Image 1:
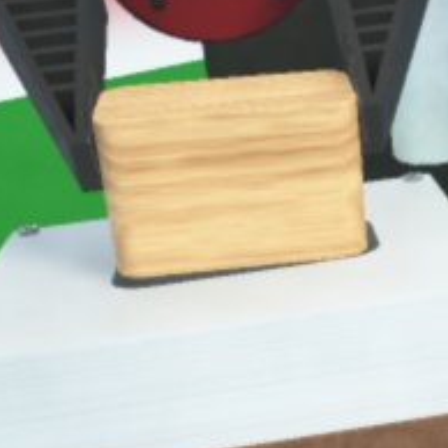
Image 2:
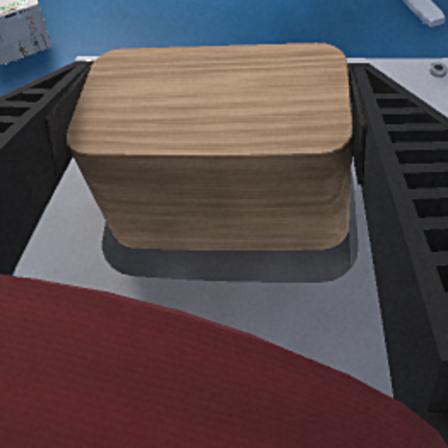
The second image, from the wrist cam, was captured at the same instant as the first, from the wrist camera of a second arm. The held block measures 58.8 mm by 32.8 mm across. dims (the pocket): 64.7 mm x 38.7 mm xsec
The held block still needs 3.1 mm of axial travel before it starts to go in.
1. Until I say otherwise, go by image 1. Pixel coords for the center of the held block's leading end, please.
[243, 242]

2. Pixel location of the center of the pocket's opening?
[246, 251]

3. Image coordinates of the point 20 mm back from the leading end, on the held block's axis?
[233, 163]

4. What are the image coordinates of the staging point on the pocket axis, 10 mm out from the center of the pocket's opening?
[240, 212]

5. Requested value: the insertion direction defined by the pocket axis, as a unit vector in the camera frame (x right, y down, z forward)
[0.11, 0.93, 0.36]

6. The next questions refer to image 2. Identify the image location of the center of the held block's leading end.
[230, 195]

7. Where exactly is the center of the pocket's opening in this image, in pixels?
[229, 211]

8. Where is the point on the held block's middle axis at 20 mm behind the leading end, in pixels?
[219, 145]

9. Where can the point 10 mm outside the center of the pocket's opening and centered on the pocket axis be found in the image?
[225, 192]

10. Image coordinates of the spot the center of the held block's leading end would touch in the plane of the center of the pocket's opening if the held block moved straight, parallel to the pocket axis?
[231, 201]

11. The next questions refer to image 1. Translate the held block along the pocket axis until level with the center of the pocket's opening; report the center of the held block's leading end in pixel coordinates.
[245, 254]

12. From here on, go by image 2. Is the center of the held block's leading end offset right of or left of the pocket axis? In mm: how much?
1 mm right

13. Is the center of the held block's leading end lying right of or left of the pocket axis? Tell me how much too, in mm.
1 mm right

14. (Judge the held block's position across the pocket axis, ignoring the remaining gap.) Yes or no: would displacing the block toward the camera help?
Yes

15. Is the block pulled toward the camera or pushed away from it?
pushed

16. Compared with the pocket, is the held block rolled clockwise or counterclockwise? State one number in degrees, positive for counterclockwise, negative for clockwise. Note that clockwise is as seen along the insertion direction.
0

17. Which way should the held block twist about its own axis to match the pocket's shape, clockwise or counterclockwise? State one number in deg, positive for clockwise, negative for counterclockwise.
0

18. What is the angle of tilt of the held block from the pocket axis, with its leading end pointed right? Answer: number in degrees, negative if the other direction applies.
1

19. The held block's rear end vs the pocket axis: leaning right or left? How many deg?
1 deg left

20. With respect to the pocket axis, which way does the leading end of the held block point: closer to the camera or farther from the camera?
Closer

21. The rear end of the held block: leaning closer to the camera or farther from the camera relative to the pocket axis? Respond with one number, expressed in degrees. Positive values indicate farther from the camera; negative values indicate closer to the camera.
7

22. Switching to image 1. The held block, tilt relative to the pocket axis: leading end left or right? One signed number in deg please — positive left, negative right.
3

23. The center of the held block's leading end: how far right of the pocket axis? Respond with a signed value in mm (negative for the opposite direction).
-1
